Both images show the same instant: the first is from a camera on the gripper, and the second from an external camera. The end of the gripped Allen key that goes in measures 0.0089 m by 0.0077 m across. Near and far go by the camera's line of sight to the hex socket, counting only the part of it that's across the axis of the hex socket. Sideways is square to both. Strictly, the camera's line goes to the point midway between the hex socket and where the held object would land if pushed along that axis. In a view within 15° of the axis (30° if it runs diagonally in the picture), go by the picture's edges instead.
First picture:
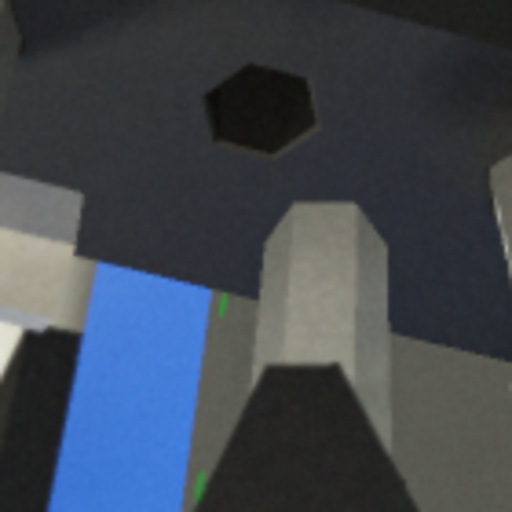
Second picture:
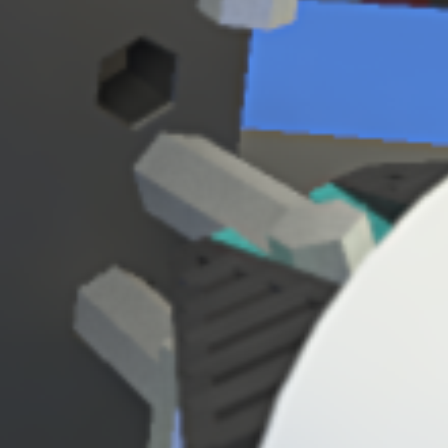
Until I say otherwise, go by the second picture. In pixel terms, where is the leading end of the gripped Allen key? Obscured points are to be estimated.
[171, 171]
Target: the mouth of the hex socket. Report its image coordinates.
[138, 83]
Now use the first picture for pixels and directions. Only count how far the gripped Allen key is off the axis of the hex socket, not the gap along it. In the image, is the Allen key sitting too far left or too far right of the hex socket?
Right
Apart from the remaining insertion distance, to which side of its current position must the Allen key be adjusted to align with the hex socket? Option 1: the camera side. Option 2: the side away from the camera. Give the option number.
1
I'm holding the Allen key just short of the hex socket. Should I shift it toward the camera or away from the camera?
I should shift it toward the camera.
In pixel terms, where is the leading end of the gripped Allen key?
[326, 239]
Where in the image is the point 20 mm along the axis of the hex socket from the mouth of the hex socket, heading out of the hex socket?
[265, 316]
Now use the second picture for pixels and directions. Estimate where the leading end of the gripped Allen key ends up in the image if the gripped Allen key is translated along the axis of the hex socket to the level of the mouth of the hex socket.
[122, 133]
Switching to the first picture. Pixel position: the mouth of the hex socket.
[262, 112]
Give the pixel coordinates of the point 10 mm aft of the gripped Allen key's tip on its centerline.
[321, 350]
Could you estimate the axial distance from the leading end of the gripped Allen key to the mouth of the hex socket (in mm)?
10.6 mm
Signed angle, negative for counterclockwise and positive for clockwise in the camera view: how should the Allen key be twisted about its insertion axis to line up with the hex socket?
21°
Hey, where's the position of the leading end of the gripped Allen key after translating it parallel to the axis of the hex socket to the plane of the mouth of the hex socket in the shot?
[318, 139]
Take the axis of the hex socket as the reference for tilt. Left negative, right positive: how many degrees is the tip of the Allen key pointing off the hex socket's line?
5°
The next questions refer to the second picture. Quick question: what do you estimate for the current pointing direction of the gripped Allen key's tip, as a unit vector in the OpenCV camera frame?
[-0.28, -0.17, 0.95]
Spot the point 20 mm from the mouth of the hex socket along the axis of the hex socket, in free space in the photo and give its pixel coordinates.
[232, 155]
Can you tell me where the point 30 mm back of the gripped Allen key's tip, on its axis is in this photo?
[326, 267]
